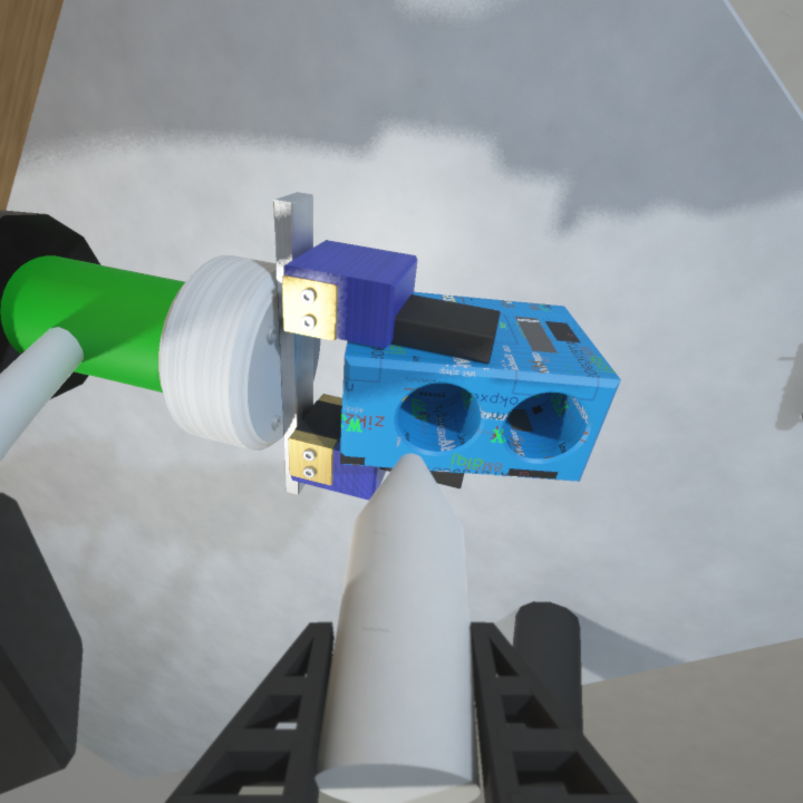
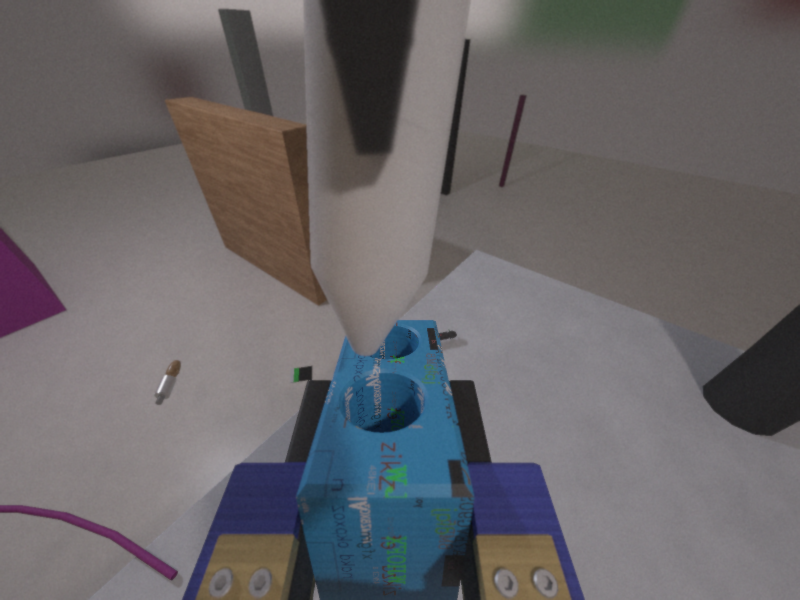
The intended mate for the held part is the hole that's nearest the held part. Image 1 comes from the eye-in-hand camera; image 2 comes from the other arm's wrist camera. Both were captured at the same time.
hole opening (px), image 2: (383, 396)
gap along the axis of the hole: 24.8 mm
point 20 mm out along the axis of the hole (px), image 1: (444, 463)
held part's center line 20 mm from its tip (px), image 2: (369, 274)
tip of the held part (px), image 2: (365, 347)
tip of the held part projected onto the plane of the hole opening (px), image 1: (409, 408)
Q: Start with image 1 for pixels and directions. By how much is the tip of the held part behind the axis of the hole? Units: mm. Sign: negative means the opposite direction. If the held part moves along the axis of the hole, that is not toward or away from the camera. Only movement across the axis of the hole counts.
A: -5.4
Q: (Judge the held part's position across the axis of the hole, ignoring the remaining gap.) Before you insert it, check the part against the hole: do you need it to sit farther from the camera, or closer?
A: Farther
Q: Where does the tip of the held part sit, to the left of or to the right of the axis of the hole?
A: left
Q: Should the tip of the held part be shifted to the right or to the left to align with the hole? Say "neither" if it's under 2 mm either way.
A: right
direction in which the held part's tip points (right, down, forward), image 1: [0.05, -0.63, 0.78]
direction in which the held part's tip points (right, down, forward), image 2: [-0.11, 0.88, 0.46]
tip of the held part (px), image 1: (411, 462)
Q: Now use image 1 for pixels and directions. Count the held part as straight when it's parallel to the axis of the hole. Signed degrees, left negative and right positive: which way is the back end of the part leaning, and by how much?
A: -3°
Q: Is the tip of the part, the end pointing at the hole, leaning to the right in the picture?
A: Yes
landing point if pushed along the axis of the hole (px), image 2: (369, 421)
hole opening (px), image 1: (439, 420)
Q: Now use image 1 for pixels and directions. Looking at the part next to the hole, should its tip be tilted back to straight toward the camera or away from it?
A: Its tip should be tilted back away from the camera.
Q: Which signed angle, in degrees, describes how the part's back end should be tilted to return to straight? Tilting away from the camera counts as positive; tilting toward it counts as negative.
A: -6°
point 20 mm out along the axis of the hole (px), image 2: (382, 342)
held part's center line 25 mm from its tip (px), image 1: (407, 546)
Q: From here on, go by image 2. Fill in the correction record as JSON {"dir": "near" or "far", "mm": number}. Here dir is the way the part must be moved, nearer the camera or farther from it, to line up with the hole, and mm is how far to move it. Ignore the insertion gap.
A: {"dir": "far", "mm": 9.3}
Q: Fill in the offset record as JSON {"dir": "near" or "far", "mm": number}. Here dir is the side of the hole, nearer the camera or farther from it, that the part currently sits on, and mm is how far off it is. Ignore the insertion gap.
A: {"dir": "near", "mm": 9.3}
